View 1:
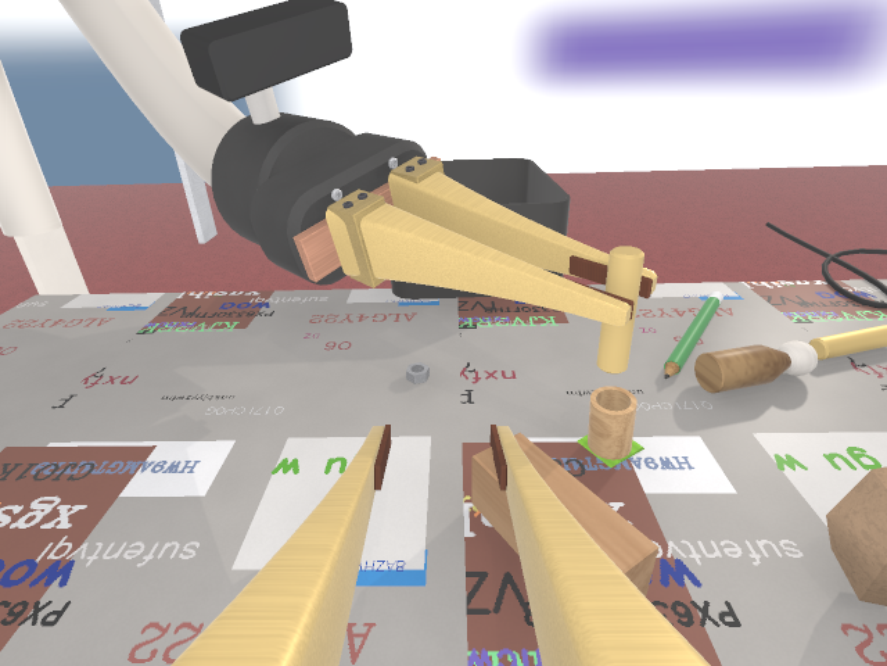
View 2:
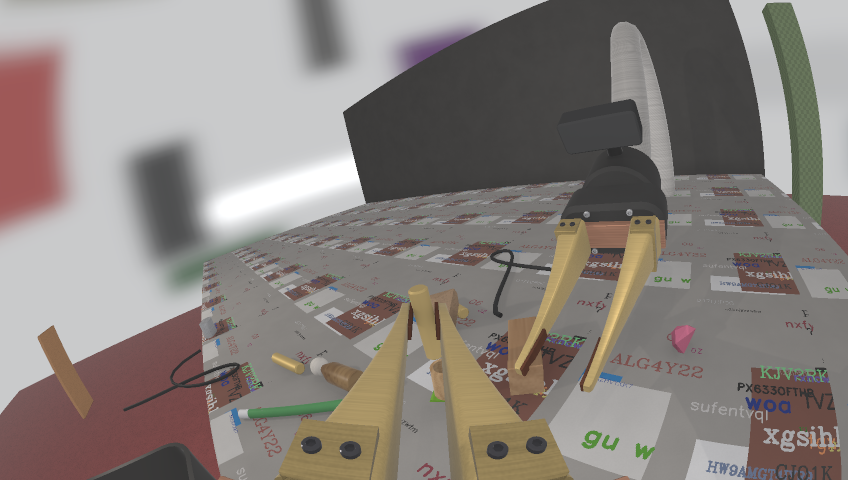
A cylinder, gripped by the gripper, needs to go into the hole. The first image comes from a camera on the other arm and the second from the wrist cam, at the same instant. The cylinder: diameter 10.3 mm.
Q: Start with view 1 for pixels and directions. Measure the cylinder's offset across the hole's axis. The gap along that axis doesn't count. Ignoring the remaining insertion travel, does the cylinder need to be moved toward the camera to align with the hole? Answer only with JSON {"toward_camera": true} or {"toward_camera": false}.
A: {"toward_camera": true}
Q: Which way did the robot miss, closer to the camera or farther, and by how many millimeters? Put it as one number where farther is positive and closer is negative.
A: +3.9 mm
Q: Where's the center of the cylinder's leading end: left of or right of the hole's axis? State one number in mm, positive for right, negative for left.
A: -1.5
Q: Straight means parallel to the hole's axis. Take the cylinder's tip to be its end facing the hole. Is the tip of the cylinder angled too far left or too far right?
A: Too far left
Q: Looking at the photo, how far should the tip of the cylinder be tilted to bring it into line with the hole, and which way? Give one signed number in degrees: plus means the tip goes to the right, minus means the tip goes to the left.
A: 2°
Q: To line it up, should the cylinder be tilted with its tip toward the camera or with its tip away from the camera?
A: Tilt it 4° with its tip away from the camera.
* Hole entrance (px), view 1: x=613, y=399
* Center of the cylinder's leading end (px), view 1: x=611, y=367
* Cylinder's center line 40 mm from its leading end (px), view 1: x=626, y=259
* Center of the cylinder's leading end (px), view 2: x=435, y=355
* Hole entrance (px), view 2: x=442, y=366
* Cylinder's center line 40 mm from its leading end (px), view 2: x=418, y=293
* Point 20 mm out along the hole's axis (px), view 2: x=438, y=339
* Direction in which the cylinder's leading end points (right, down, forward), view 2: [0.23, 0.94, 0.25]
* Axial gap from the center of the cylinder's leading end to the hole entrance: 11.3 mm
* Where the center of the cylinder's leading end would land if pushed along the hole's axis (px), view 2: x=438, y=370
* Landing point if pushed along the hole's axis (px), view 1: x=609, y=392
